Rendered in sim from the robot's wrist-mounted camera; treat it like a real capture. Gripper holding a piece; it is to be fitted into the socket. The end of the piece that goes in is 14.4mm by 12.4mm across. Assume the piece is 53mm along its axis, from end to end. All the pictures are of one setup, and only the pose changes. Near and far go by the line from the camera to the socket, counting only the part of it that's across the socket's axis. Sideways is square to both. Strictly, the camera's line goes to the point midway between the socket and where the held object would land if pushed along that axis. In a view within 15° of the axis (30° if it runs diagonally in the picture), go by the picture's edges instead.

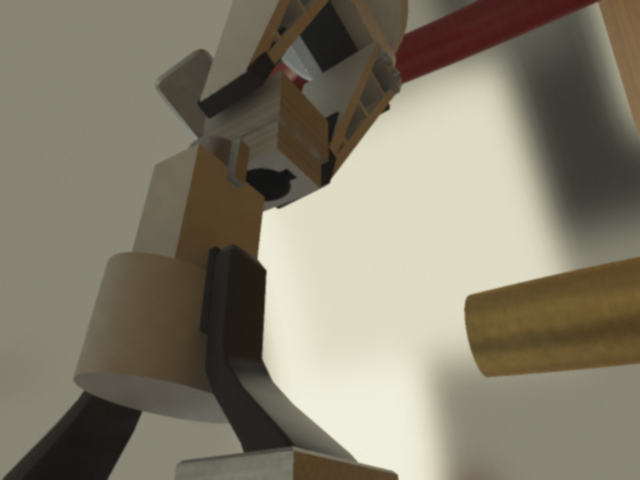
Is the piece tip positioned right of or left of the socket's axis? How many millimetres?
11.3 mm left

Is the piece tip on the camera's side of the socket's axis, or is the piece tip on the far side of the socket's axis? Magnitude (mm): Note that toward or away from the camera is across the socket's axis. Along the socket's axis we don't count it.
12.4 mm to the camera's side

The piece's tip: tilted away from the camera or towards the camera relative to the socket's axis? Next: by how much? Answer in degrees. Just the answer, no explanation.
0°

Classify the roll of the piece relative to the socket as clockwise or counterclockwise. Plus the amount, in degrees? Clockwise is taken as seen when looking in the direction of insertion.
0°
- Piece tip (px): (217, 154)
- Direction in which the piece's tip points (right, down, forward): [0.04, -0.85, 0.53]

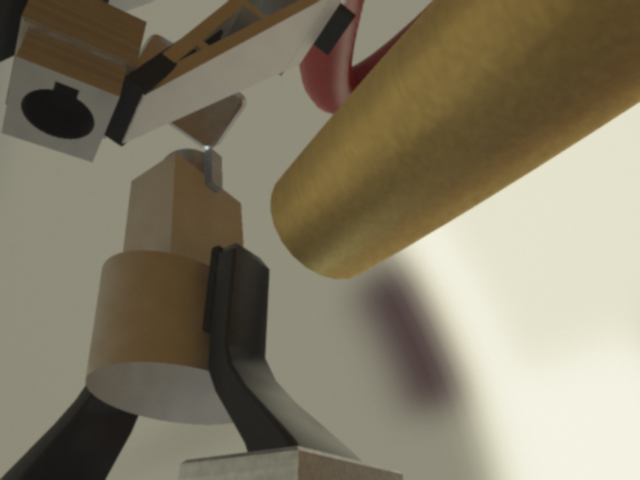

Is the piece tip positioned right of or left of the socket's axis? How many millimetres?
27.4 mm right

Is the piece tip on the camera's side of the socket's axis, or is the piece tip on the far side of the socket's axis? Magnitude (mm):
4.7 mm to the far side

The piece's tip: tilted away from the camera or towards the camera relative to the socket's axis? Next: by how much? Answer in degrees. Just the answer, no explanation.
6° away

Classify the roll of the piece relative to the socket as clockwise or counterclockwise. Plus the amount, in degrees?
24° clockwise
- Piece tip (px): (189, 168)
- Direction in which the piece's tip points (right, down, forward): [-0.14, -0.78, 0.61]

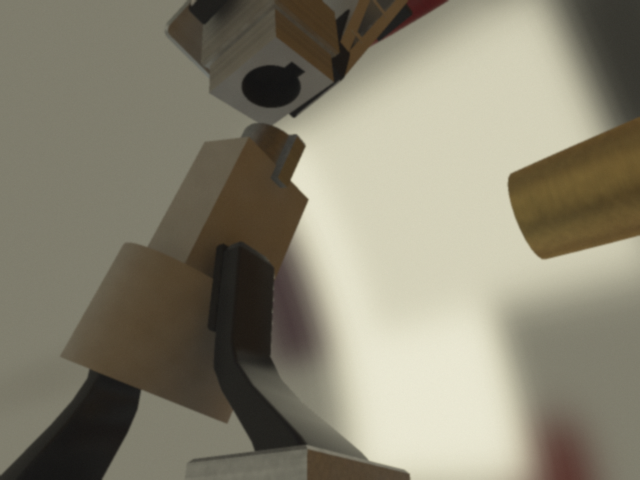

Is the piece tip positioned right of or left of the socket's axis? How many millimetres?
0.1 mm left

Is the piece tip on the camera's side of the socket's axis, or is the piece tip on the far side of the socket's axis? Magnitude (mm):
2.2 mm to the camera's side

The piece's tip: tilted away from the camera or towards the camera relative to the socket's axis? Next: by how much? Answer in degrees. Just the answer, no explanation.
6° towards

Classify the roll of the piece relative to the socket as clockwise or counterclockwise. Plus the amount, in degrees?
9° clockwise
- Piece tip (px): (272, 141)
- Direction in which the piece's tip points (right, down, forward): [0.35, -0.86, 0.37]

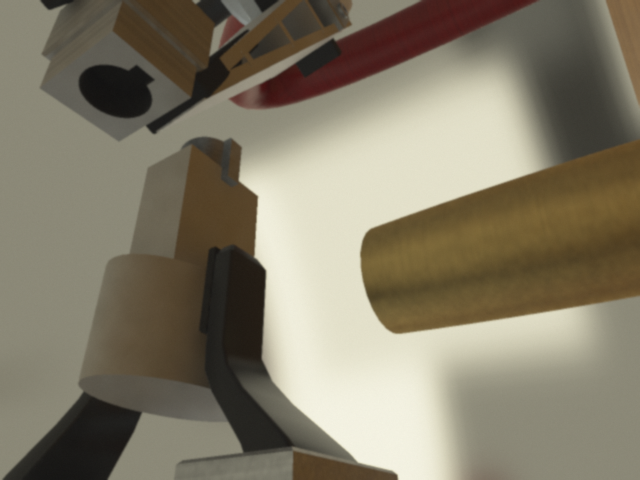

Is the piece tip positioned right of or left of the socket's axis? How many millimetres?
20.2 mm right

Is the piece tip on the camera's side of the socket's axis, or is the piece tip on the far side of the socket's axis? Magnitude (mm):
10.7 mm to the far side

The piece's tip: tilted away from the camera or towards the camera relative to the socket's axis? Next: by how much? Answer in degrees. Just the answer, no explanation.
1° away

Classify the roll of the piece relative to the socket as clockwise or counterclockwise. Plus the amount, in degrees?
1° clockwise
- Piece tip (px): (208, 155)
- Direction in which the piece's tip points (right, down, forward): [-0.01, -0.85, 0.53]
